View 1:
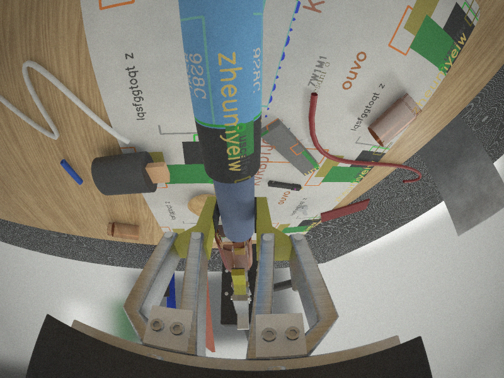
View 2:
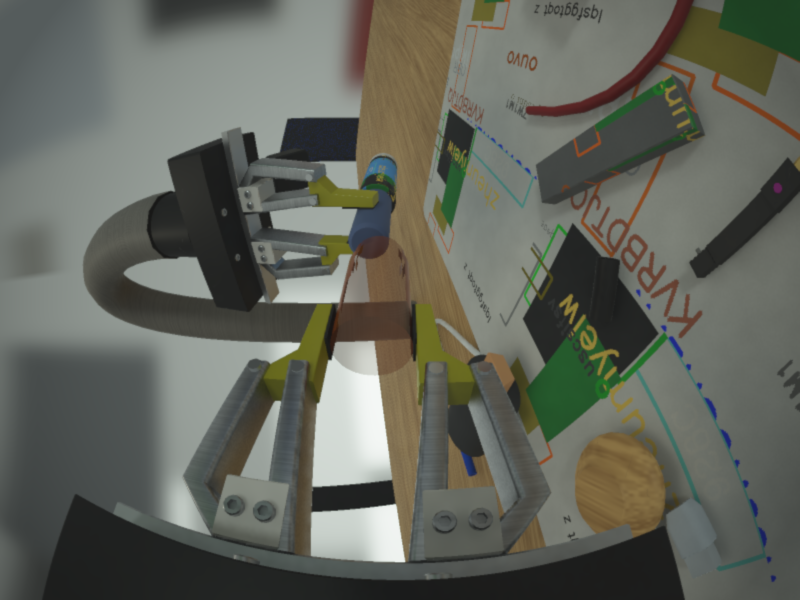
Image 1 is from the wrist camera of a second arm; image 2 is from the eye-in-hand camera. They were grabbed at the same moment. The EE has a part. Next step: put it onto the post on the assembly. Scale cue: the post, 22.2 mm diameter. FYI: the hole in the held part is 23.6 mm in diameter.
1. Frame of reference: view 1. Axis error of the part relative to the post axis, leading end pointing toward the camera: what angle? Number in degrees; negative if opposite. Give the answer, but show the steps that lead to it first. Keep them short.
Leading end at (231, 227)
50 mm back along its center line: (236, 254)
If it were straight, that would be at (236, 254)
The difference has a component of 0.3 px away from the camera
At about 0.92 px/mm, that's 0.3 / 0.92 = 0.3 mm
Its rear end leans asin(0.3 / 50) = 0° that way
Final answer: 0
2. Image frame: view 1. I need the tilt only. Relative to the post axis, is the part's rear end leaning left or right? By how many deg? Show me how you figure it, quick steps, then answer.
Leading end at (231, 227)
50 mm back along its center line: (236, 254)
If it were straight, that would be at (236, 254)
The difference has a component of 0.6 px right
At about 1.03 px/mm, that's 0.6 / 1.03 = 0.6 mm
Its rear end leans asin(0.6 / 50) = 1° that way, so its leading end points left
Final answer: Right, 1°
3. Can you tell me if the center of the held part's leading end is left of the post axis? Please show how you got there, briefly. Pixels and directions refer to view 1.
Leading end at (231, 227), post at (239, 230)
Gap along the axis ≈ 6.4 mm
Pushed straight on, it lands at (230, 223)
Its miss has a component of 7.1 px left
Scale that way ≈ 1.35 px/mm
Offset = 7.1 / 1.35 = 5.3 mm
Final answer: Yes
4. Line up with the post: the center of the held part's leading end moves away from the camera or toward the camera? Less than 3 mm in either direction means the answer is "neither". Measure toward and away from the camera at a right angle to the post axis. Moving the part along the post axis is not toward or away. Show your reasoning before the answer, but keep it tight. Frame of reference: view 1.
View 1: leading end at (231, 227), post at (239, 230)
View 2: leading end at (379, 258), post at (368, 242)
Let g be the gap along the axis, d the offset away from view 1's camera, and s the offset to the right in view 1
s ≈ -5.3 mm
In view 1 it looks -2.5 mm out along the axis: 0.52 g - 0.85 d - 0.03 s = -2.5
In view 2 it looks 7.4 mm across the axis (right is positive): 1.0 d - 0.08 s = 7.4
Solving: g = 6.3 mm, d = 7.0 mm
Final answer: Toward
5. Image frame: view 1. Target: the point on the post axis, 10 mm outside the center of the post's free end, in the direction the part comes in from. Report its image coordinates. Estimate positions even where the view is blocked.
(239, 236)
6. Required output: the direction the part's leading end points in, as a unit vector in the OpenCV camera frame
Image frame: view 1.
[-0.02, -0.67, -0.74]
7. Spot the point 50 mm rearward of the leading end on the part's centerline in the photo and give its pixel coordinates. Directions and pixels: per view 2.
(373, 319)
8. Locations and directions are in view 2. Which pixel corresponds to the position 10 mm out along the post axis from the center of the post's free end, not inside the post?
(366, 251)
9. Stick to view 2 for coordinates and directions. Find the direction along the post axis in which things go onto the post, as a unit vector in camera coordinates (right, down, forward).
[0.00, -0.60, 0.80]
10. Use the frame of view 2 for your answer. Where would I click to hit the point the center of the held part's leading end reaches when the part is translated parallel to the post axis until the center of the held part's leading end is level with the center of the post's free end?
(380, 252)
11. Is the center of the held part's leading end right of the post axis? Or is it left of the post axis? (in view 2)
Right
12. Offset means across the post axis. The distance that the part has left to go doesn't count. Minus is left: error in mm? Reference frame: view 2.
7.2 mm
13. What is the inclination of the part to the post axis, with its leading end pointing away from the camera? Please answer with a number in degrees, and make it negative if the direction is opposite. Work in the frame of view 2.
1
